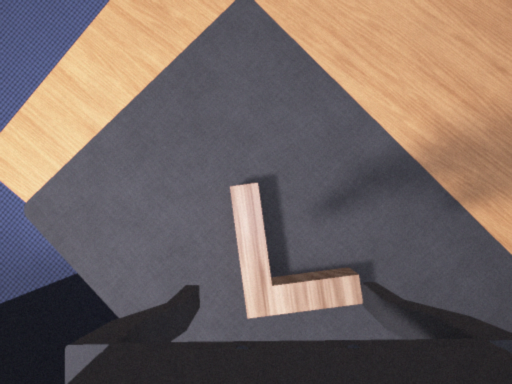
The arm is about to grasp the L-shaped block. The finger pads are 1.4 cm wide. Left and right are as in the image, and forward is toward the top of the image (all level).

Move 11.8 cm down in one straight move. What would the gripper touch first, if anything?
Nothing

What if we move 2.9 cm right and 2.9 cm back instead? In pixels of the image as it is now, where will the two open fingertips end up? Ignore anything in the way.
(247, 346) and (412, 344)

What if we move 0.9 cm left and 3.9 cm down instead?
(200, 277) and (330, 275)
